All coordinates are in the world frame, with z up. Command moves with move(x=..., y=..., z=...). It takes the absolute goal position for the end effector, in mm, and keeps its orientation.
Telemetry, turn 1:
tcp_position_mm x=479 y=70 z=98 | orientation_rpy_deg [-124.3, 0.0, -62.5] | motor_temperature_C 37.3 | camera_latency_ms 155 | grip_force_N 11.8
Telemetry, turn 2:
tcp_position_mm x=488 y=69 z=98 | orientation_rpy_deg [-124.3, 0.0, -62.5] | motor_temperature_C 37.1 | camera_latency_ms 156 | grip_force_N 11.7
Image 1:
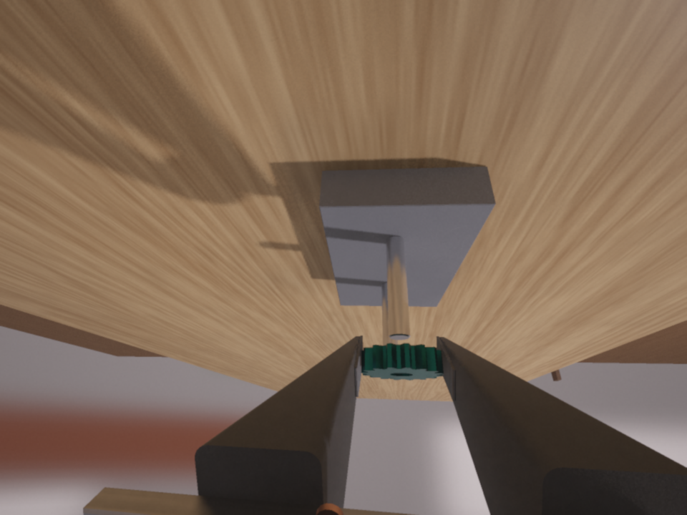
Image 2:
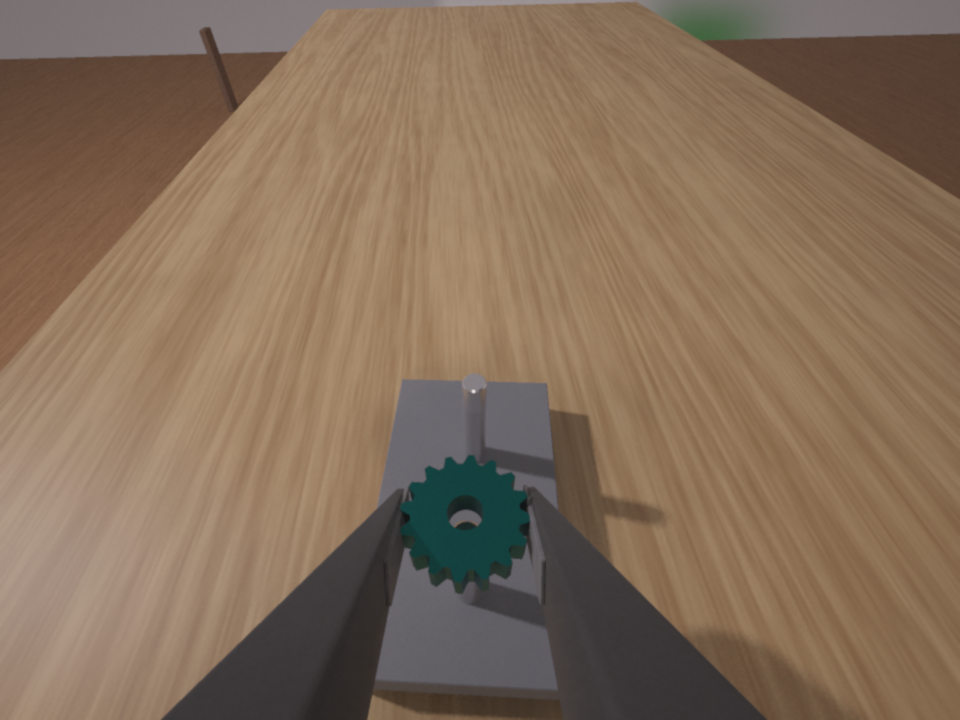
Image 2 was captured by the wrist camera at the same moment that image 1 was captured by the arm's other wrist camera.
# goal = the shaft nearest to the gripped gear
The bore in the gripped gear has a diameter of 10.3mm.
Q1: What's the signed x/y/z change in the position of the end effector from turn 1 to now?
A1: x=9 y=-1 z=0
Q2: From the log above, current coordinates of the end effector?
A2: x=488 y=69 z=98
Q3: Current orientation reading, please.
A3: [-124.3, 0.0, -62.5]
